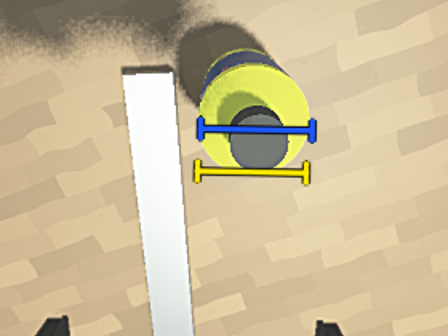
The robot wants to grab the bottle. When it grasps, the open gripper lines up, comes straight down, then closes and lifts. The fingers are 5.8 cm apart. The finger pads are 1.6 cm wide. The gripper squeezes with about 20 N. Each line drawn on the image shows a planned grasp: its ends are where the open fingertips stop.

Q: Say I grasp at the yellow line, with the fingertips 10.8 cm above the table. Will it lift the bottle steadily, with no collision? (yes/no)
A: no
